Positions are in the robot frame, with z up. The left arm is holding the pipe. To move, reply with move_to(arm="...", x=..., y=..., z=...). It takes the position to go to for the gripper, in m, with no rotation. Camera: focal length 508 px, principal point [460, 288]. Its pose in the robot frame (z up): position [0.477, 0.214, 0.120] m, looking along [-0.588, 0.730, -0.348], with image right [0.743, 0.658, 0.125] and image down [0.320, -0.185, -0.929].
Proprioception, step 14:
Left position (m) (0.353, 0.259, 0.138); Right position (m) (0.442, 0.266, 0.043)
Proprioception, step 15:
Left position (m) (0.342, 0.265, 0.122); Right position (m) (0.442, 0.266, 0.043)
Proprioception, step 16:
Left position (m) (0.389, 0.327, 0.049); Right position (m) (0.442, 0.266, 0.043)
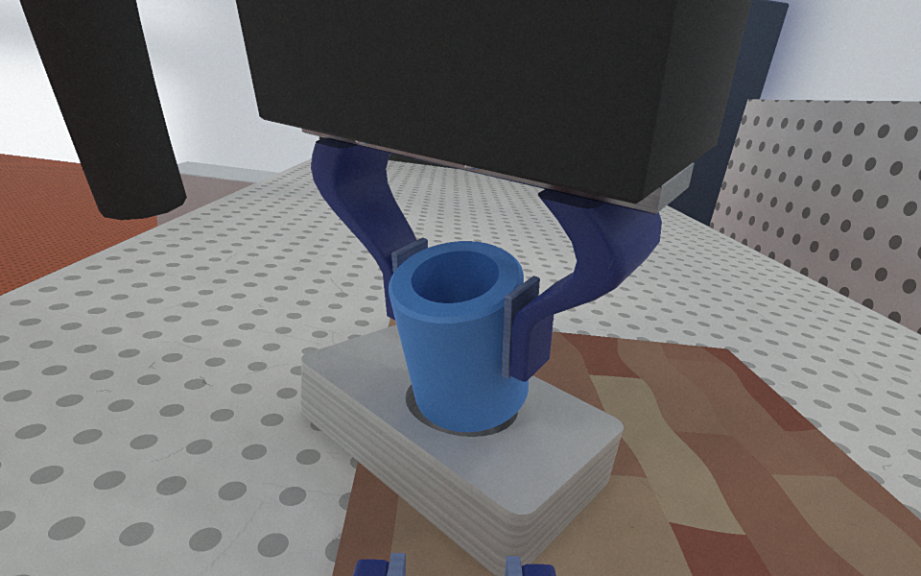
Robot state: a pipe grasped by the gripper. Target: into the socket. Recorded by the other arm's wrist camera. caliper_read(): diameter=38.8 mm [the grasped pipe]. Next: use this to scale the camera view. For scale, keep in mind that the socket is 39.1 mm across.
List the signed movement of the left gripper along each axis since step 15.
(0.047, 0.062, -0.073)
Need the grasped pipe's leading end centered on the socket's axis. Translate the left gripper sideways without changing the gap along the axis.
move_to(arm="left", x=0.387, y=0.326, z=0.049)
